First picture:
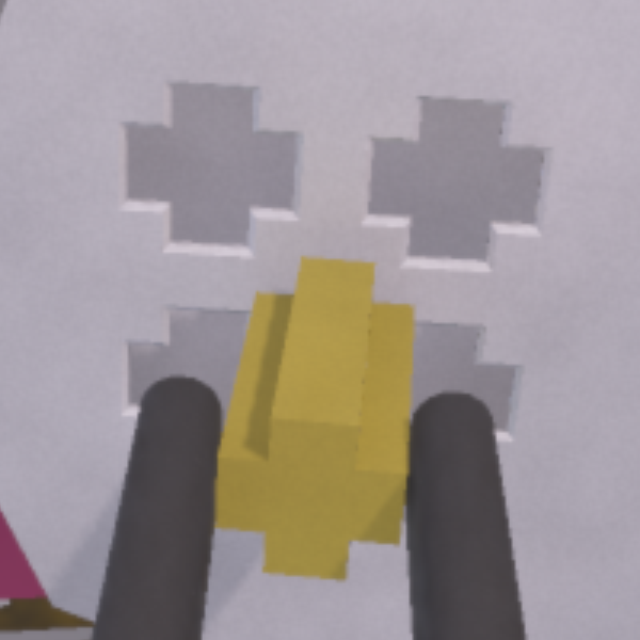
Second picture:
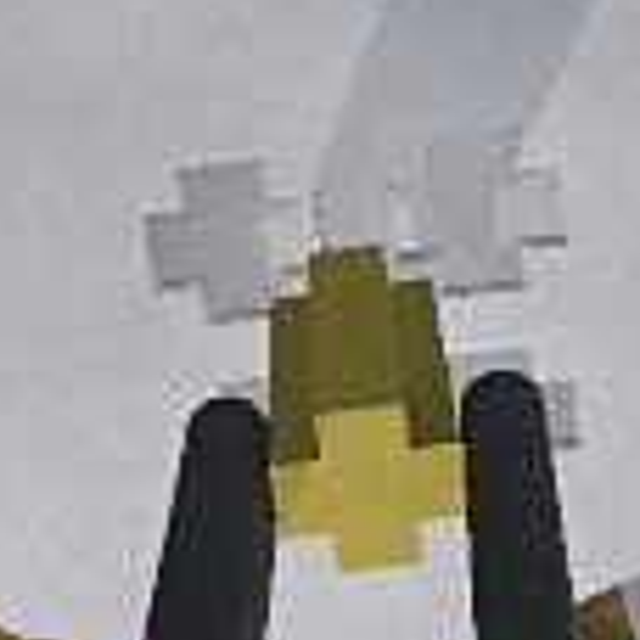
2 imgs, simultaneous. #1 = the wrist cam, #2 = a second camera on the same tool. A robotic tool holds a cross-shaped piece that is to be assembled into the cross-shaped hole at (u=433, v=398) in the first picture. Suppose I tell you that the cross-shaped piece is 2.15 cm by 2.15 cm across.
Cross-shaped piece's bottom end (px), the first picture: [333, 330]
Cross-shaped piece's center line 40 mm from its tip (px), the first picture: [310, 494]
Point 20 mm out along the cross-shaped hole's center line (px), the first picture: [436, 475]
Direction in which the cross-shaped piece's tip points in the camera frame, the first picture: [0.09, -0.52, 0.85]
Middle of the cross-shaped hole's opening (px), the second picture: [234, 242]
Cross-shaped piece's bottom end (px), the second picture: [356, 320]
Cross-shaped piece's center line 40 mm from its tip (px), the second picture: [369, 484]
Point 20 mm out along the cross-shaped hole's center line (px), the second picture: [224, 312]
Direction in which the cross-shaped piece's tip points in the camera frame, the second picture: [-0.03, -0.51, 0.86]
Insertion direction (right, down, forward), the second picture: [0.01, -0.52, 0.85]
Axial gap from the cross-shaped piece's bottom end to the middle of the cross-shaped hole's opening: 4 mm
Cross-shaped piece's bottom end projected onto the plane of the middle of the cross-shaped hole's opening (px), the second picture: [356, 307]
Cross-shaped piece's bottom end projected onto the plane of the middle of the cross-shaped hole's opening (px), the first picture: [333, 318]

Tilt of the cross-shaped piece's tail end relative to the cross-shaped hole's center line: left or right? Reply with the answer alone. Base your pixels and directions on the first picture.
Left

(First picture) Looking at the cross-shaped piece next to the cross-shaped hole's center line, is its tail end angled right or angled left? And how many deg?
Left, 2°

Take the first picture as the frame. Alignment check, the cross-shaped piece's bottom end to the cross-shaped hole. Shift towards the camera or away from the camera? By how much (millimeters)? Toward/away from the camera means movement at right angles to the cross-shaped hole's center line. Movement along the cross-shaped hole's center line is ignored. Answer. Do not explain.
Away, 13 mm

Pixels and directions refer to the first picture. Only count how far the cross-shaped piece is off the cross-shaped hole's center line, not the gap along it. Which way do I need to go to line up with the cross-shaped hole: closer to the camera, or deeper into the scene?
Deeper into the scene.

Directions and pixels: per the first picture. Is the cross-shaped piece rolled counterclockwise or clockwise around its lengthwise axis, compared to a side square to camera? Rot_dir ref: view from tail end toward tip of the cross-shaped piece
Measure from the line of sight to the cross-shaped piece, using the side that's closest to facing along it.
Counterclockwise

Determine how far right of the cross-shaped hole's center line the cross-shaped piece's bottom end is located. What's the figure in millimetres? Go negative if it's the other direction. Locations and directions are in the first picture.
-14

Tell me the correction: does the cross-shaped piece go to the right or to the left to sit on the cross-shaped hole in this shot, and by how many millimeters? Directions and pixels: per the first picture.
To the right, 14 millimeters
